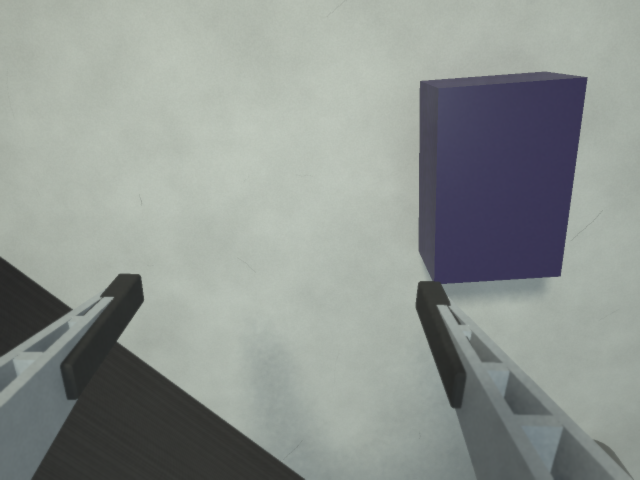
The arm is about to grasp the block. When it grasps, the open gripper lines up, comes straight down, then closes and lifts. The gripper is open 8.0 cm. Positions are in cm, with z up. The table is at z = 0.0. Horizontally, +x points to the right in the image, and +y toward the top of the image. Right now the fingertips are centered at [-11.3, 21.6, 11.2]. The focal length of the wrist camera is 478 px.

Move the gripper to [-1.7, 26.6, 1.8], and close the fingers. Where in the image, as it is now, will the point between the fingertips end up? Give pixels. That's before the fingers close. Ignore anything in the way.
[514, 85]

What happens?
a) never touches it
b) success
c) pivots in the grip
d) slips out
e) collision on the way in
b
